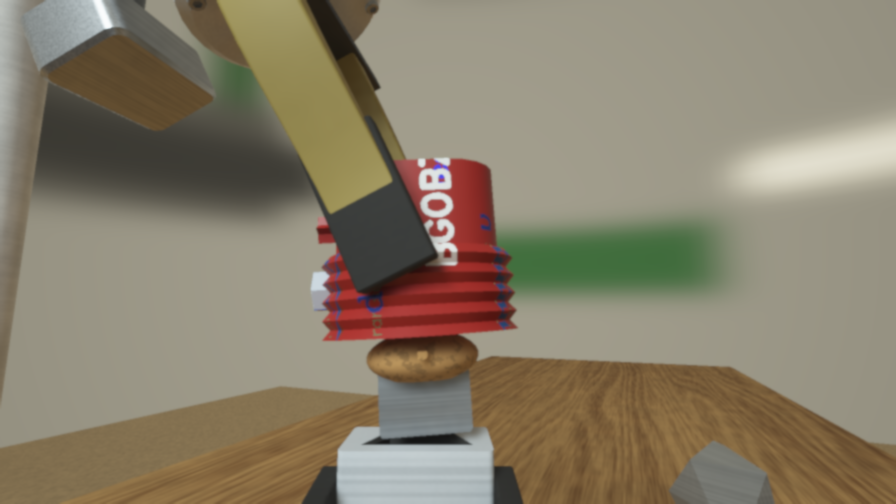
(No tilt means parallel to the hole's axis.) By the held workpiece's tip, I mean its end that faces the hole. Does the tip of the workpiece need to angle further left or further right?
Further left

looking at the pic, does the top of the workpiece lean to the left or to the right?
left

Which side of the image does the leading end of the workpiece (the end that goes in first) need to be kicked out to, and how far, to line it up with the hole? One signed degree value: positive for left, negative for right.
3°

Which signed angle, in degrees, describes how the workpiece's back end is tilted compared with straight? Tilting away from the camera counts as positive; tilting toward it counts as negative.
+2°

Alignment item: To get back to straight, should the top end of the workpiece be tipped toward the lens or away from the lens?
The top end should be tipped 2° toward the lens.

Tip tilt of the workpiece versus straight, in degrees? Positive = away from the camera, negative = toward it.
-2°

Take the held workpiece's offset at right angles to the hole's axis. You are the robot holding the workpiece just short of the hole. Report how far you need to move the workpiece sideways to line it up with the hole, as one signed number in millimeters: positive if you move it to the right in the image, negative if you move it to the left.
-2 mm

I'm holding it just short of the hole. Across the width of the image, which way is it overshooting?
To the right.
